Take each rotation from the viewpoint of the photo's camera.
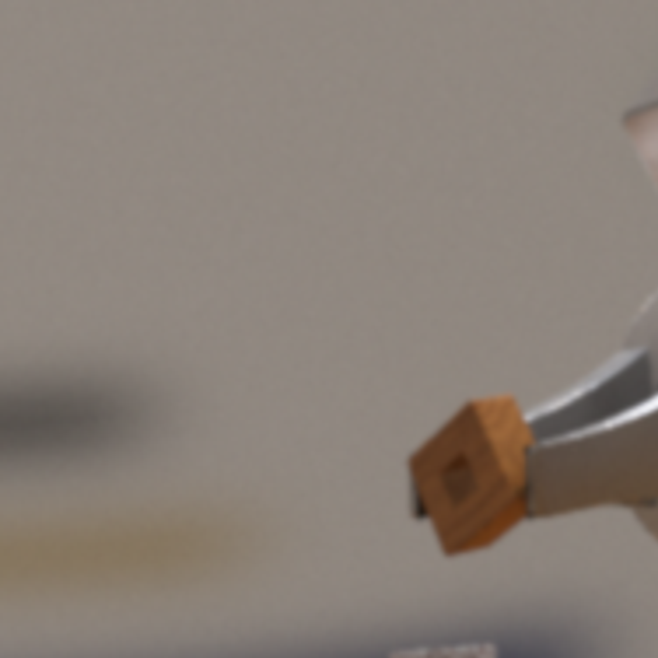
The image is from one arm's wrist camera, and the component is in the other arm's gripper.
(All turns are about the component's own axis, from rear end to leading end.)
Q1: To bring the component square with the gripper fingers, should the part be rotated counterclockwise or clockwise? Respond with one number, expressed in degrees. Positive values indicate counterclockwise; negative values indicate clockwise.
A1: -30
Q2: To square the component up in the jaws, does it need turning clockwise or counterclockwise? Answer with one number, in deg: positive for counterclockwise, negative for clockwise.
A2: -30
